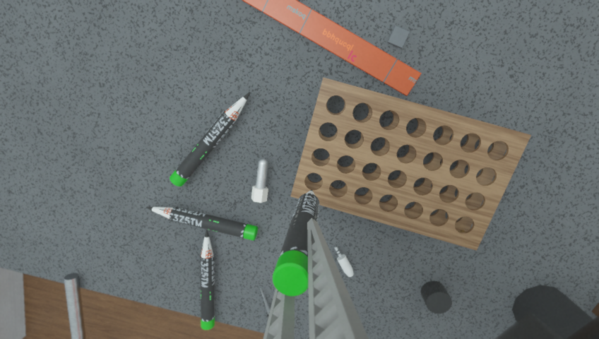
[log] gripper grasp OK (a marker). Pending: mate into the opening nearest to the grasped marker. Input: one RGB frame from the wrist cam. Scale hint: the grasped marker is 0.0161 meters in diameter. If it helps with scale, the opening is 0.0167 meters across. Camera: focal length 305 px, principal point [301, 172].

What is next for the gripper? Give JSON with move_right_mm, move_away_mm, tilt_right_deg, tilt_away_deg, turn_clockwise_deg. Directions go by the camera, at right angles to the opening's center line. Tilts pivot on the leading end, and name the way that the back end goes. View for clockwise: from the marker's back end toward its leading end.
{"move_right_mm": 0.0, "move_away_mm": 0.0, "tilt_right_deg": 0, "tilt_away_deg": 0, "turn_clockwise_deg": 0}
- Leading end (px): [311, 190]
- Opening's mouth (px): [313, 181]
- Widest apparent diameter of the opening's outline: 18 px
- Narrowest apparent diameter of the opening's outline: 17 px
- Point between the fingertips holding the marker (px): [301, 234]
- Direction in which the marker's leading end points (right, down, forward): [0.10, -0.24, 0.96]
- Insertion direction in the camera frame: [0.10, -0.24, 0.96]
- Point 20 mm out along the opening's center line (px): [312, 187]
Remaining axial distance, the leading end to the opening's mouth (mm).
Unclear at this size: about 12 to 41 mm. A closer look would help.
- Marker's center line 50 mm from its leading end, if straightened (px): [306, 212]
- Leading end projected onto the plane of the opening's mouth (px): [313, 181]
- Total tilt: 0°
